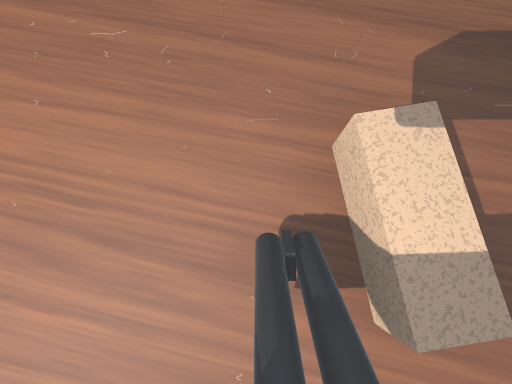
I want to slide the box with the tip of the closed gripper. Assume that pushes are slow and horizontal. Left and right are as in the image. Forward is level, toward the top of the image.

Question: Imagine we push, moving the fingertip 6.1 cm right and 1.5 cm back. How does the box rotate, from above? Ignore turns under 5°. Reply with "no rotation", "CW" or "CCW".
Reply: CCW
